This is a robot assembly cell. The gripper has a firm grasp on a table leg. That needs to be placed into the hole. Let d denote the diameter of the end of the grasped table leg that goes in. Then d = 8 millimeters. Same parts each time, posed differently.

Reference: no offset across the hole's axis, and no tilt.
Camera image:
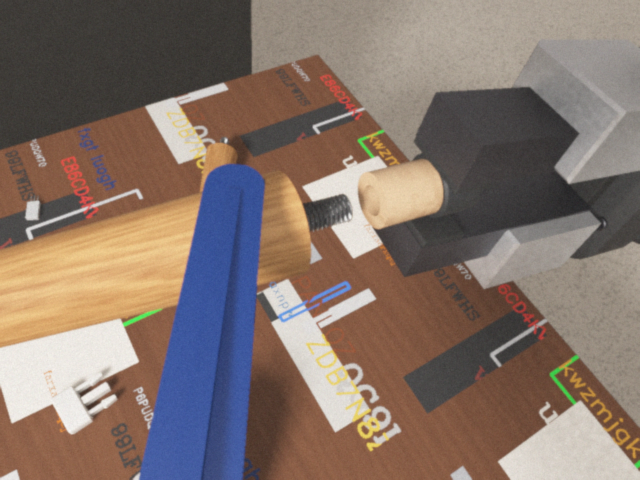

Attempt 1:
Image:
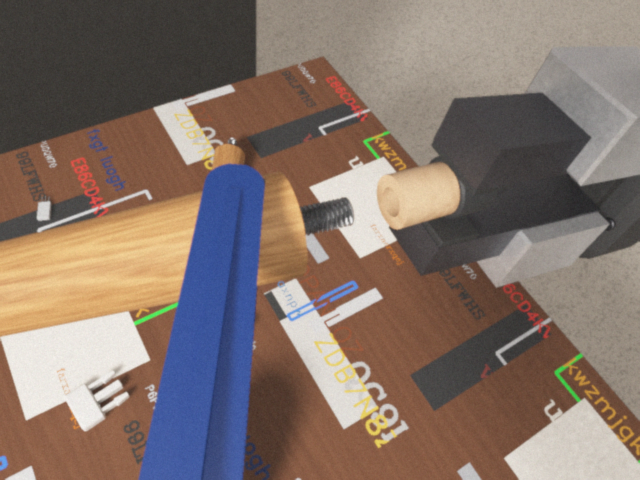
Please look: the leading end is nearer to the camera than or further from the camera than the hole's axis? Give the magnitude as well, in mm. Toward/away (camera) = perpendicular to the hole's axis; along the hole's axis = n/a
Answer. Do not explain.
nearer, 4.7 mm

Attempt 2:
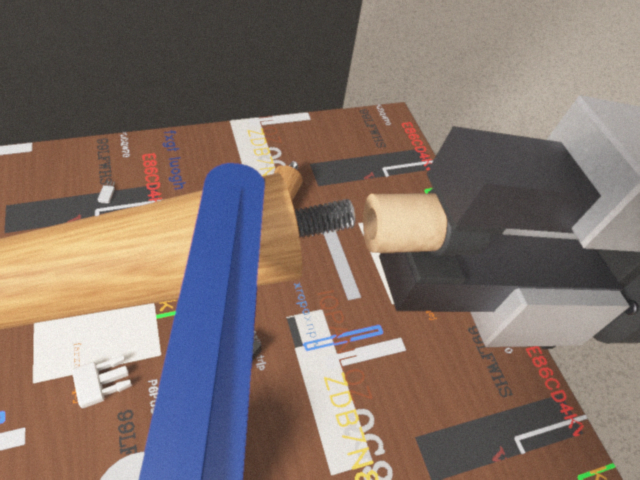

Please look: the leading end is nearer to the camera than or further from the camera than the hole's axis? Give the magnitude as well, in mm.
nearer, 3.6 mm

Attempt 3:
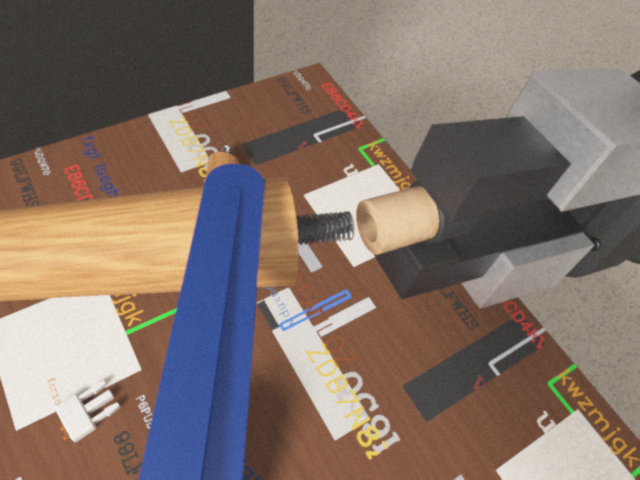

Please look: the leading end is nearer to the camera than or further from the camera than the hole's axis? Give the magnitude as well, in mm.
nearer, 8.2 mm

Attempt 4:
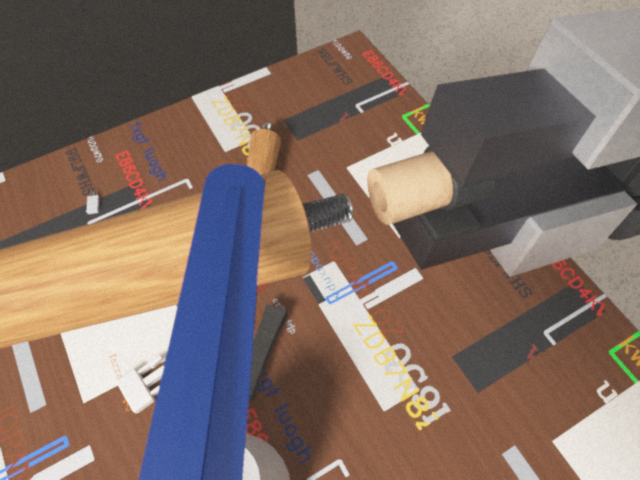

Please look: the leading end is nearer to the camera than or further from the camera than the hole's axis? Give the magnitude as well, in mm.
nearer, 0.1 mm

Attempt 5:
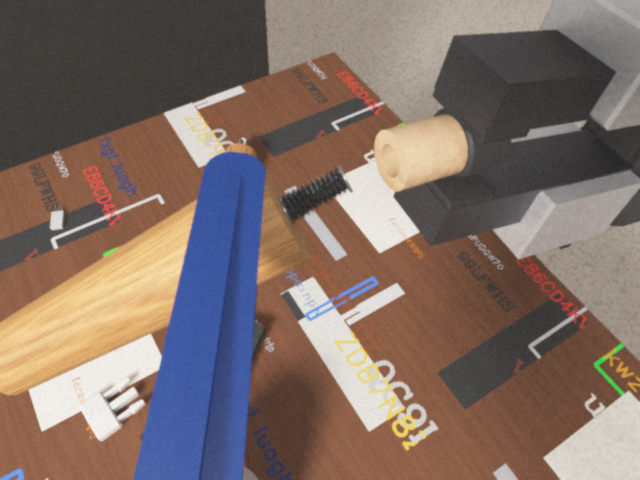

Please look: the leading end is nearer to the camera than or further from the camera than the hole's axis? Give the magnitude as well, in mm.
nearer, 1.0 mm

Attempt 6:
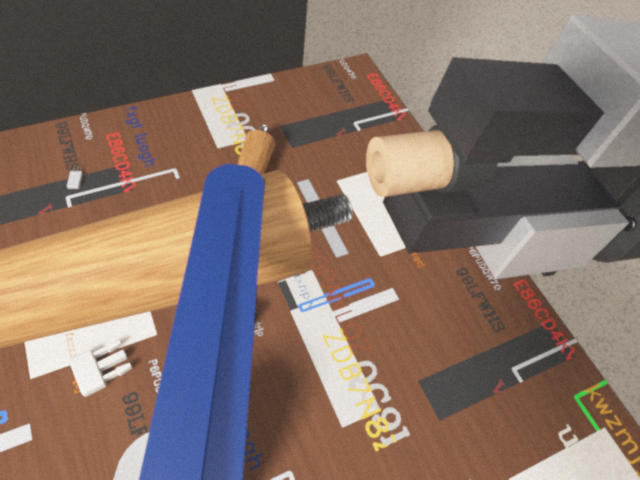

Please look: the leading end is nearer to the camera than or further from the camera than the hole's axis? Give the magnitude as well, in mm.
further, 3.3 mm

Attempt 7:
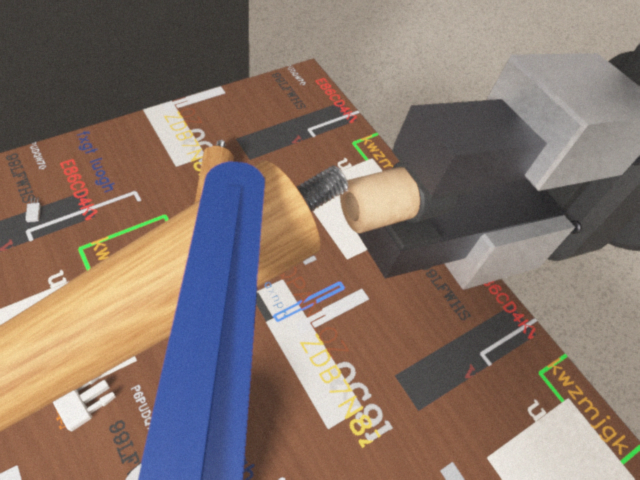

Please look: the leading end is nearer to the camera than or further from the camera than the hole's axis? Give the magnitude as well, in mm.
nearer, 10.0 mm
